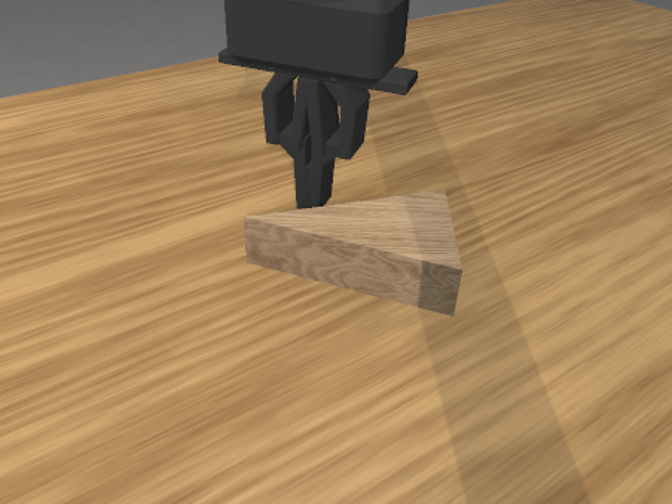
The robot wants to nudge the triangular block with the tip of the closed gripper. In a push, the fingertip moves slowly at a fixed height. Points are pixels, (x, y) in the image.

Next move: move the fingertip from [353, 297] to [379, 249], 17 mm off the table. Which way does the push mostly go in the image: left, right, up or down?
up

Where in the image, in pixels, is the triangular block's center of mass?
[381, 246]

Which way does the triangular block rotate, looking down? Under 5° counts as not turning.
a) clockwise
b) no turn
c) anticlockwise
b
